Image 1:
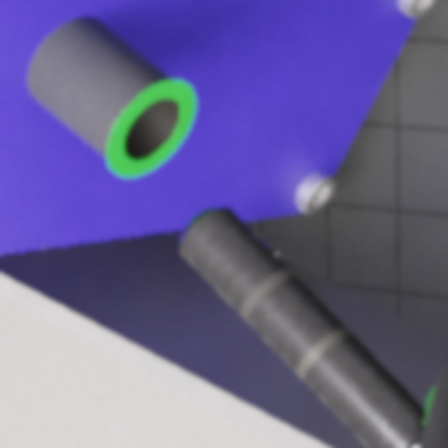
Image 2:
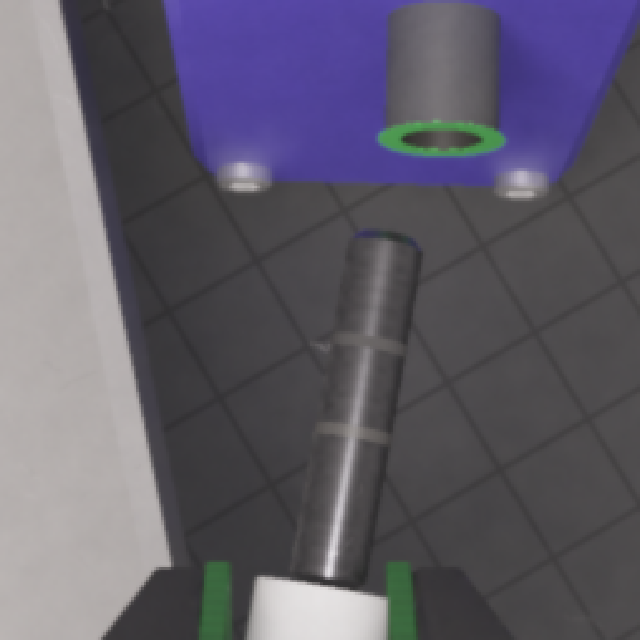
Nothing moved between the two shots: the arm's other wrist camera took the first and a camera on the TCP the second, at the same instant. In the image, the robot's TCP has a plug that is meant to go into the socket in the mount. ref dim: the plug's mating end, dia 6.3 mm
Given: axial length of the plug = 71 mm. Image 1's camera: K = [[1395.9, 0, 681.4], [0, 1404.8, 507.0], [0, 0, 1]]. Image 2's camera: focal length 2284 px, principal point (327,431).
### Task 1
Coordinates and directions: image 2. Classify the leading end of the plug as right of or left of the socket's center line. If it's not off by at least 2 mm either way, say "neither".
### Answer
Left
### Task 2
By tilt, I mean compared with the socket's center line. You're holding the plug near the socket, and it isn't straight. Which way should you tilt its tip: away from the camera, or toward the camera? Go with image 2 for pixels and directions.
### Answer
away
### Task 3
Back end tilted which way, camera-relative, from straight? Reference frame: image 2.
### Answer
Away from the camera.
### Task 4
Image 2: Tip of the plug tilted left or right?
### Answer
Right
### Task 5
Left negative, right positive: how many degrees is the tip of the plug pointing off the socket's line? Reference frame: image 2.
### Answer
8.6°
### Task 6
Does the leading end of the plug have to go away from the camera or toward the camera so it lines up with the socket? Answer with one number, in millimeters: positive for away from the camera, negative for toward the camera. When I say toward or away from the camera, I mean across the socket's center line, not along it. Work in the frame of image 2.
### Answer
+0.4
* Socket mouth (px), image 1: (152,129)
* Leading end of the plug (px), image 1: (199,223)
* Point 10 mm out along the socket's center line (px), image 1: (232,194)
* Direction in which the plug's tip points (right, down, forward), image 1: [-0.70, -0.72, 0.00]
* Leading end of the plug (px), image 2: (387,236)
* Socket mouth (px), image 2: (441,139)
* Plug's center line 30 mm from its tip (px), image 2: (325,589)
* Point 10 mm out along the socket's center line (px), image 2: (439,255)
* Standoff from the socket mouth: 8.5 mm
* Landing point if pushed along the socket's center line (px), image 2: (390,137)
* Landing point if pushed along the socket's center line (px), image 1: (133,168)
